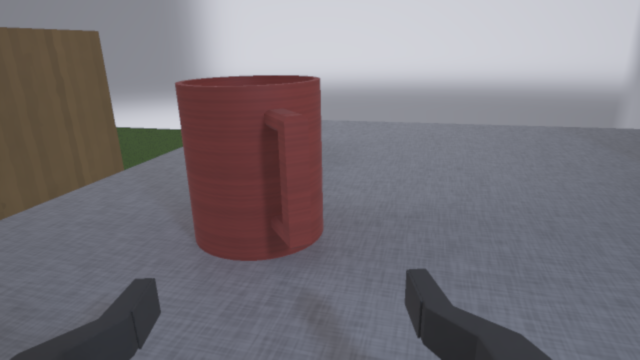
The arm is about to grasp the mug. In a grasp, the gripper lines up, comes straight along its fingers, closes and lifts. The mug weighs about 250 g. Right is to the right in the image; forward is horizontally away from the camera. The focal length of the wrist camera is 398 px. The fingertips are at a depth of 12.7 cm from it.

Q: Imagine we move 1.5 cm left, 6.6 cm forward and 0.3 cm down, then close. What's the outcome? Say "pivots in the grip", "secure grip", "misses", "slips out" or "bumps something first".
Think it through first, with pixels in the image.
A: Open fingertips: [180, 219] and [345, 214]
Their height above the table: 3.9 cm
Way in: clear.
Between the pads: nothing. They close 0.4 cm short of it.
Answer: misses

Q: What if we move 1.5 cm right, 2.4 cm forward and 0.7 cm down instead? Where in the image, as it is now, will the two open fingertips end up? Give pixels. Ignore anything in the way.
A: [225, 273] and [431, 266]

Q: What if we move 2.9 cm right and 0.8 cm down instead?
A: [250, 313] and [491, 304]

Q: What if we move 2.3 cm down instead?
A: [168, 353] and [402, 344]

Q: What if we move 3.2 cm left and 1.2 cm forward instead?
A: [80, 276] and [307, 268]

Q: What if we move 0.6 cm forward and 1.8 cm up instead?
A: [156, 237] and [404, 229]

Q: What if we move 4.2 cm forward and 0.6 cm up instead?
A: [194, 222] and [384, 216]

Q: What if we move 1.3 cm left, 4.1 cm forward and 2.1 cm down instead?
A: [172, 281] and [354, 275]
